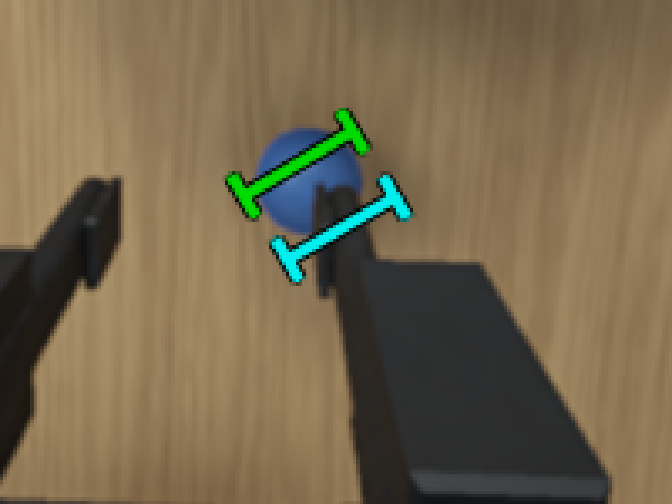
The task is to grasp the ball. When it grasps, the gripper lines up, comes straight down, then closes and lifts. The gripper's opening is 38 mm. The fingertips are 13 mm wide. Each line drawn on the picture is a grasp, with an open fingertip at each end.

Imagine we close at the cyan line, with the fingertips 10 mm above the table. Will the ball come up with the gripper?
No
